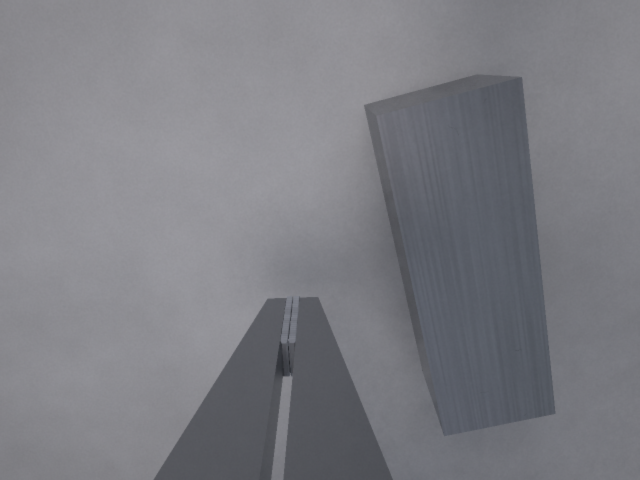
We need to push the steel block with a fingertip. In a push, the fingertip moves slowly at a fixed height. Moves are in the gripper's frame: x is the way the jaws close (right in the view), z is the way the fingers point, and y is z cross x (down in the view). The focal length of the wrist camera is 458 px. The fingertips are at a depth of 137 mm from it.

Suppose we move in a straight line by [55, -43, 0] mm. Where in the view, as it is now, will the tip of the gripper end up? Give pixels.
[494, 163]

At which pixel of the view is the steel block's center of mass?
[460, 260]

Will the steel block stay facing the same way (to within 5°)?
No

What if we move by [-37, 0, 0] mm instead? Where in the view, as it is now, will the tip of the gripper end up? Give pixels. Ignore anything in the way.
[172, 315]

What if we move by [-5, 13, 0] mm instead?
[279, 347]
